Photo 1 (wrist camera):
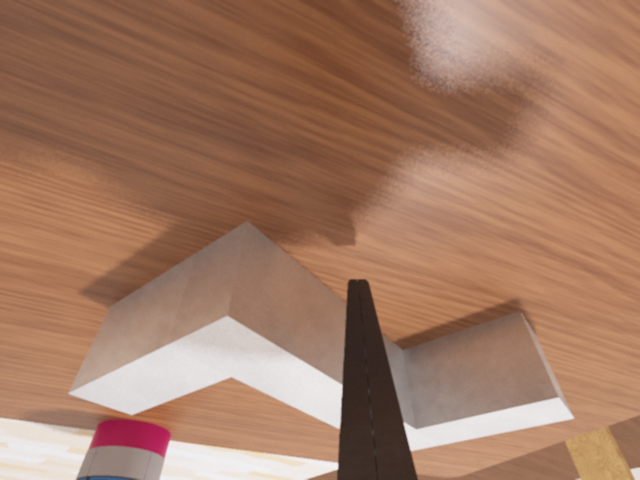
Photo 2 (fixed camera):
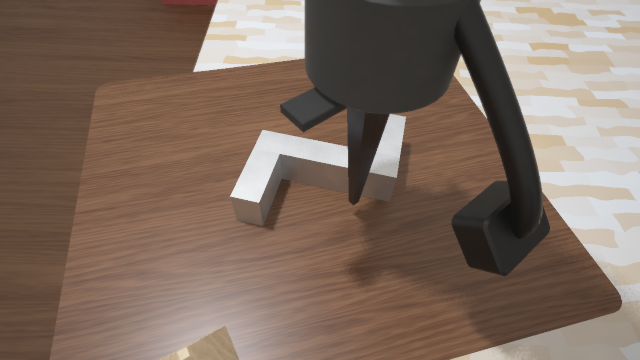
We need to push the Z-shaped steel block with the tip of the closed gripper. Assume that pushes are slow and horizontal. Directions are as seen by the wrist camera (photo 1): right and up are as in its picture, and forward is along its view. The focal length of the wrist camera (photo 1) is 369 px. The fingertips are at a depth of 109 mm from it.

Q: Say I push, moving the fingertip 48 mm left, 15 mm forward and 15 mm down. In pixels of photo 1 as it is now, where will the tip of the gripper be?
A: (210, 322)

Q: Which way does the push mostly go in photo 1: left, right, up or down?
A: left

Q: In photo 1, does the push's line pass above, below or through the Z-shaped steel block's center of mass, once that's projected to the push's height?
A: Above it

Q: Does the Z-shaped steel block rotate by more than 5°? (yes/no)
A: yes
